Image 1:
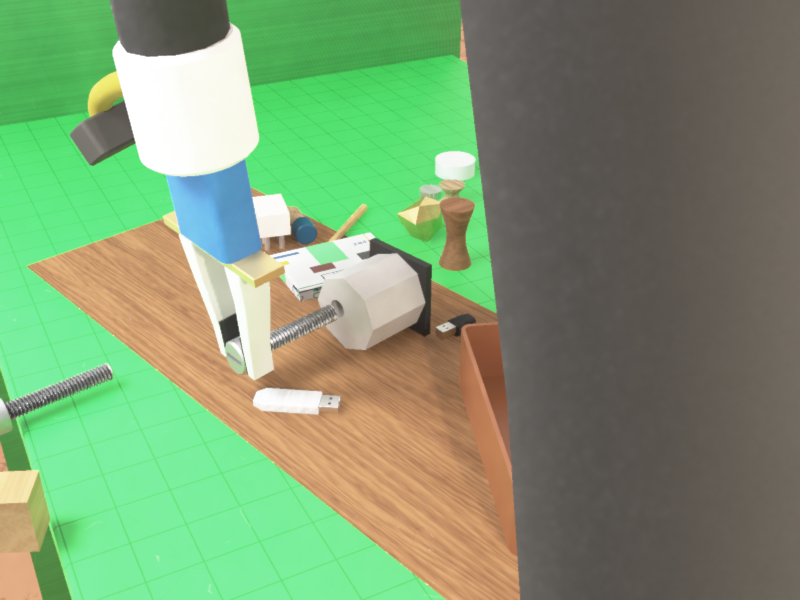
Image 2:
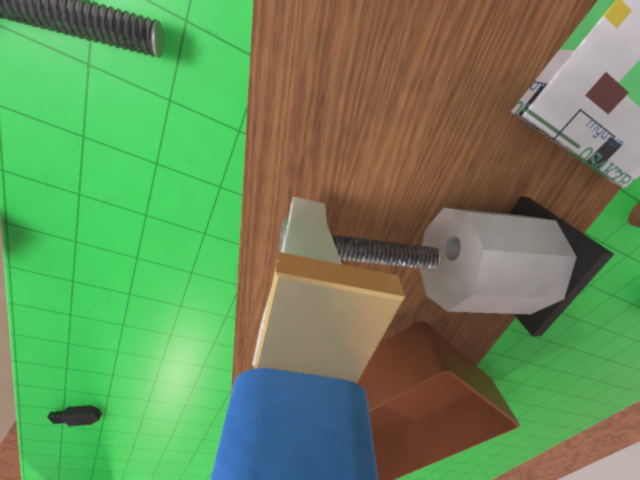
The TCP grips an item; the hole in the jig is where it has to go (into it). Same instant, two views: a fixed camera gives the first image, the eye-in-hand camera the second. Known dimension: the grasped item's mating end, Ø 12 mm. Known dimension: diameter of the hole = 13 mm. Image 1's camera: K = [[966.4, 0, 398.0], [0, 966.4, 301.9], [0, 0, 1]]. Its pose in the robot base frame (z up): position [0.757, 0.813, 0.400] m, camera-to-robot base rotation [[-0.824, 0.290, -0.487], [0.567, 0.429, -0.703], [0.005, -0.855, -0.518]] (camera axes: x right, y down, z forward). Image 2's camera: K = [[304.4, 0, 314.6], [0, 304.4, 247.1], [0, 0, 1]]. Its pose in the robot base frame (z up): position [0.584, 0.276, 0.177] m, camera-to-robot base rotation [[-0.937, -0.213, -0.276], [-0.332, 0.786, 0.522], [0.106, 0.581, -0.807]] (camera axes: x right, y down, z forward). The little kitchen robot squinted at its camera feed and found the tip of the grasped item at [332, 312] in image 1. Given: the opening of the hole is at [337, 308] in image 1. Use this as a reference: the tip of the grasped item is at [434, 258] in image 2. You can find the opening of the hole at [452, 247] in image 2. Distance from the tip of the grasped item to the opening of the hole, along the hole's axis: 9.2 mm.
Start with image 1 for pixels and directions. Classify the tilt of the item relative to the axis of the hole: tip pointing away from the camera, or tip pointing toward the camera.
Toward

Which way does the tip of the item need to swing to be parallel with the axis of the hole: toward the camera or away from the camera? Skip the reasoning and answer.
Away

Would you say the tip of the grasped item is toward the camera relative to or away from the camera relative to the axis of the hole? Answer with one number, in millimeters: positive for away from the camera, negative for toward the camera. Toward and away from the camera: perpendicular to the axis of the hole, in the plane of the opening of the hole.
-6.1

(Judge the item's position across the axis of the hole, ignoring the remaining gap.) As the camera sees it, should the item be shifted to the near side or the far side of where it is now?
the far side
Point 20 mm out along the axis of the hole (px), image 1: [314, 319]
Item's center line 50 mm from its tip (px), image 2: [339, 247]
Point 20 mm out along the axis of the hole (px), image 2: [416, 245]
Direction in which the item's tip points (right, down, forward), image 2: [0.98, 0.12, 0.19]
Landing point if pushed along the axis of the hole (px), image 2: [451, 260]
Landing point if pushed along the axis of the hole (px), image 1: [342, 307]
